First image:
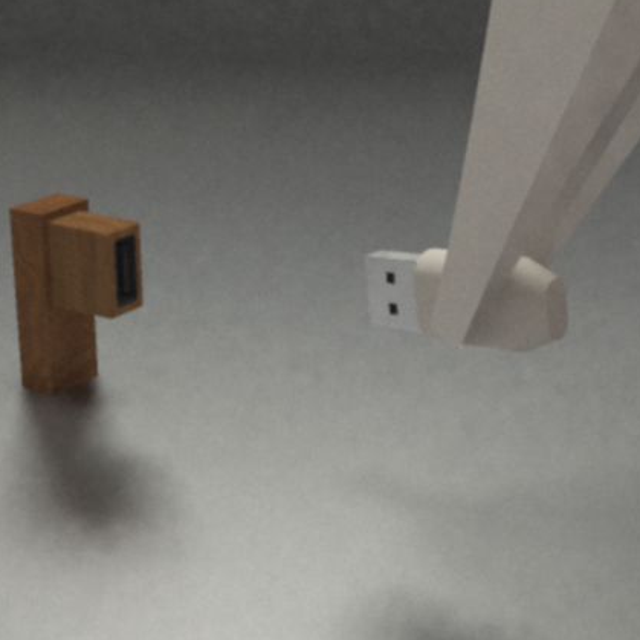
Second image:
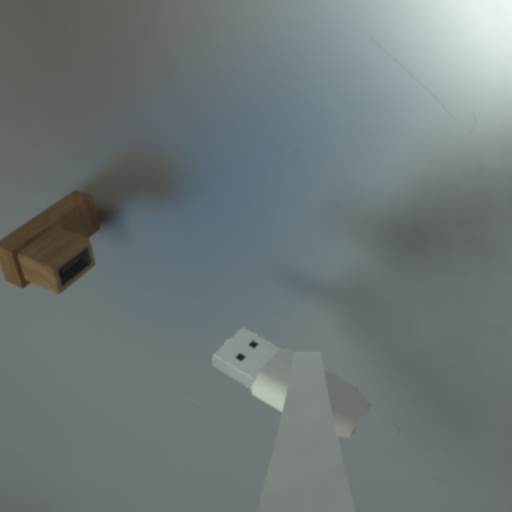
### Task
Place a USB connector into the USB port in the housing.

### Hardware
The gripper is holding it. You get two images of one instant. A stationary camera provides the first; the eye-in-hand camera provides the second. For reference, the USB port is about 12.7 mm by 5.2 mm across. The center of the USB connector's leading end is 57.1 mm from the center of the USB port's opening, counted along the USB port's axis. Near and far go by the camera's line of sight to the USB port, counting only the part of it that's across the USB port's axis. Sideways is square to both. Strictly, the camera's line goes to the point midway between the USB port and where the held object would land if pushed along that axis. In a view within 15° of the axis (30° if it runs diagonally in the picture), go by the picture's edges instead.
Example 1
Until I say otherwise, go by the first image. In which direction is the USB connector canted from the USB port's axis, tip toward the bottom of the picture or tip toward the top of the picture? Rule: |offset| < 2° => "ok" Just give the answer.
down
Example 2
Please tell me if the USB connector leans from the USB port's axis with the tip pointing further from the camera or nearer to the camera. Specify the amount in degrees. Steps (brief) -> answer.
Tip at (375, 287)
30 mm back along its center line: (520, 304)
If it were straight, that would be at (537, 320)
The difference has a component of 15.8 px nearer to the camera
At about 2.79 px/mm, that's 15.8 / 2.79 = 5.7 mm
Its rear end leans asin(5.7 / 30) = 11° that way, so its tip points further from the camera
=> further, 11°
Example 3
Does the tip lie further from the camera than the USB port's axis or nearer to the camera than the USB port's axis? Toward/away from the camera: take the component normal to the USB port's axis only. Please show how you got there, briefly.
The first image: tip at (375, 287), USB port at (126, 270)
The second image: tip at (227, 345), USB port at (74, 266)
Let g be the gap along the axis, d the offset away from the first image's camera, and s the offset downward in the first image
s ≈ -6.4 mm
In the first image it looks 41.8 mm out along the axis: 0.77 g + 0.64 d + 0.01 s = 41.8
In the second image it looks 5.7 mm across the axis (down is positive): -0.91 d - 0.41 s = 5.7
Solving: g = 57.2 mm, d = -3.4 mm
=> nearer
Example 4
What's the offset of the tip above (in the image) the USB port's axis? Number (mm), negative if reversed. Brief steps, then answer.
Tip at (375, 287), USB port at (126, 270)
Gap along the axis ≈ 57.1 mm
Pushed straight in, it lands at (121, 235)
Its miss has a component of 33.4 px toward the top of the picture
Scale that way ≈ 5.21 px/mm
Offset = 33.4 / 5.21 = 6.4 mm
=> +6.4
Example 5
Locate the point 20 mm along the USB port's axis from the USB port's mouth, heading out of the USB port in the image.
(207, 288)
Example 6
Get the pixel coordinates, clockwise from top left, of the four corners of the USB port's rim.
(115, 242), (133, 236), (136, 298), (118, 305)
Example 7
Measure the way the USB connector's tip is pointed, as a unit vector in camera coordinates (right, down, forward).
[-0.66, -0.07, 0.75]
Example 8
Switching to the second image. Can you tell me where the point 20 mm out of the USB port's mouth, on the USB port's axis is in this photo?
(125, 285)
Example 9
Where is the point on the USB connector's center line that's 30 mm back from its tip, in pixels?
(334, 407)
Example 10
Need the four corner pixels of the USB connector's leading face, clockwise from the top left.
(212, 353), (242, 325), (241, 338), (211, 365)
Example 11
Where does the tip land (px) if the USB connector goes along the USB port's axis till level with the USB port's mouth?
(59, 281)
